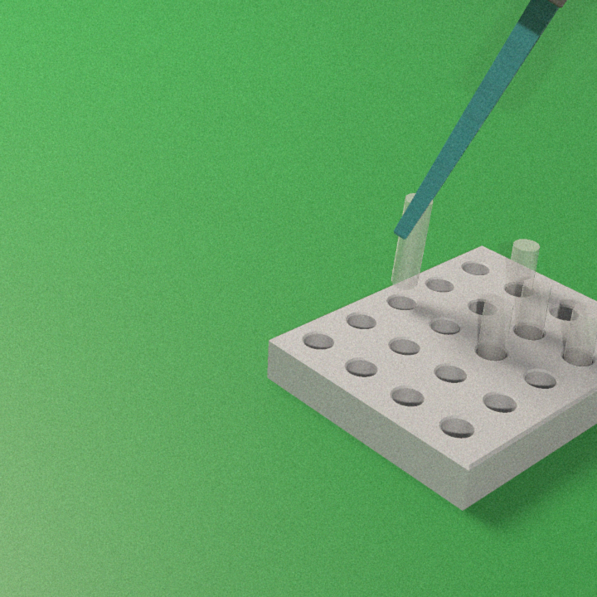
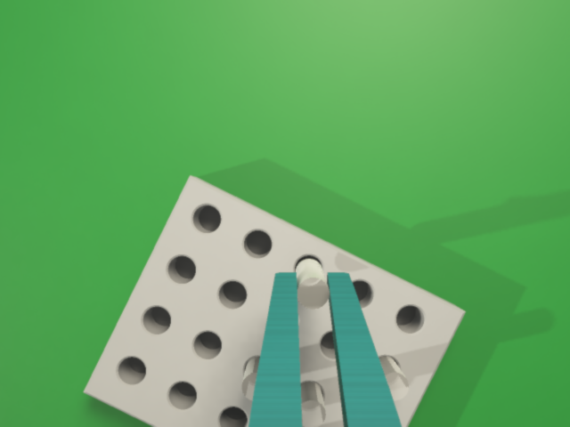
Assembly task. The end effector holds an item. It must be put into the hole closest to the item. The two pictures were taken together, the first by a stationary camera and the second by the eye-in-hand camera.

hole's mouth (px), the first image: [402, 301]
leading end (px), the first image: [403, 283]
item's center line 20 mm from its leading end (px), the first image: [412, 238]
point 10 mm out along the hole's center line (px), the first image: [404, 279]
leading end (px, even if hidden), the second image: [309, 271]
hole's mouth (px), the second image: [308, 269]
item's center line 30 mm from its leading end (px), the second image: [312, 289]
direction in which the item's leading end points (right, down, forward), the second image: [0.00, -0.09, 1.00]
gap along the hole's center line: 8 mm
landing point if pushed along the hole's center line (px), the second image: [308, 269]
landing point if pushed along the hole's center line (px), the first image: [401, 302]
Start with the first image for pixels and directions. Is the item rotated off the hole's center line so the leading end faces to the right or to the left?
left
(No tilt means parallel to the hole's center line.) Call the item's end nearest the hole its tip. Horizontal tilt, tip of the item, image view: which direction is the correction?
Right
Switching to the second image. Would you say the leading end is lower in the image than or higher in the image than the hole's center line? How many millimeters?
0 mm
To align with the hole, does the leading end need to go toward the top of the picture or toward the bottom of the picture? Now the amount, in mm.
0 mm
